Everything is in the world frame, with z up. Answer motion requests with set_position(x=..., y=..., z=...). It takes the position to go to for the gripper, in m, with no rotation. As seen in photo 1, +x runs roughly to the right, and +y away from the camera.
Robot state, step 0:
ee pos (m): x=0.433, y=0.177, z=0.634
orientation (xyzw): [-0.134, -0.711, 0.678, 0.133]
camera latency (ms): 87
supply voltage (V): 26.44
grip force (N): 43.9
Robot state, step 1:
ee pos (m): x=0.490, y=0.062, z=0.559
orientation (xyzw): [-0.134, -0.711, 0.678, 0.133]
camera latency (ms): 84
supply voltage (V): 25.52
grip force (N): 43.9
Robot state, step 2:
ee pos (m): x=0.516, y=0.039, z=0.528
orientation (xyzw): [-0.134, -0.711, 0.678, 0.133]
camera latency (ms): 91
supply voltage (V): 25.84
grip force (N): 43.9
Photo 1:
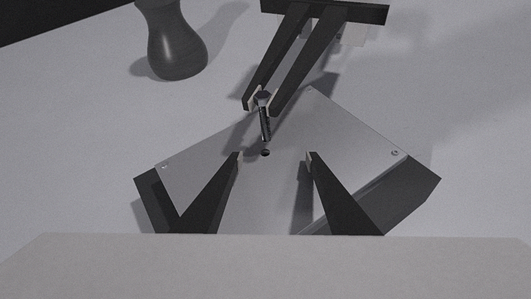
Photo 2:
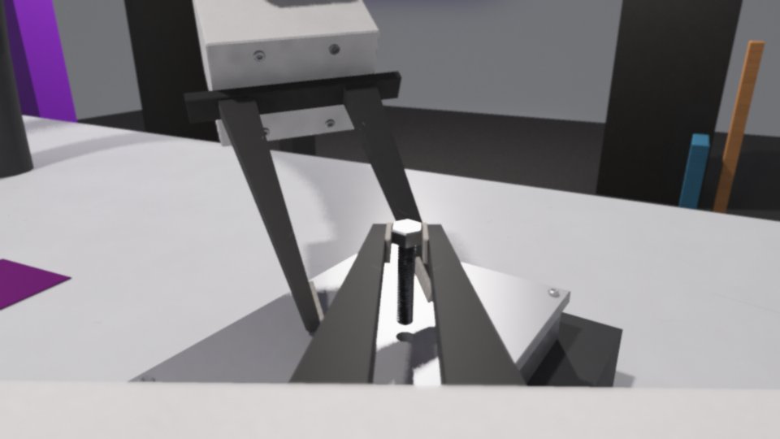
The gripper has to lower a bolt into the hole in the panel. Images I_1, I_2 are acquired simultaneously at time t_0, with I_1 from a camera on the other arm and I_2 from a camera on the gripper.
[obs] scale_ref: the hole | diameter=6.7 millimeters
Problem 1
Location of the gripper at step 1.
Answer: x=0.490, y=0.062, z=0.559

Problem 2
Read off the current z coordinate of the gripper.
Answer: 0.528
